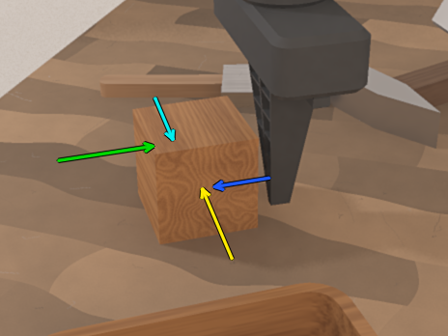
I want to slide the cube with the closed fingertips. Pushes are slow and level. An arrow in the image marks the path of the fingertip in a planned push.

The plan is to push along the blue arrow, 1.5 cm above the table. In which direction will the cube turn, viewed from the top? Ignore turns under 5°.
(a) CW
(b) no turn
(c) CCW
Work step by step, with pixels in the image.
The push goes from [269, 177] to [214, 186].
In the image, it goes mostly left.
The center of mass is at [194, 167]. Projected to the push's height, it's at [195, 189].
The push's line passes through the center of mass.
Pushing left, through the center of mass, slides it with almost no turn.
Answer: b
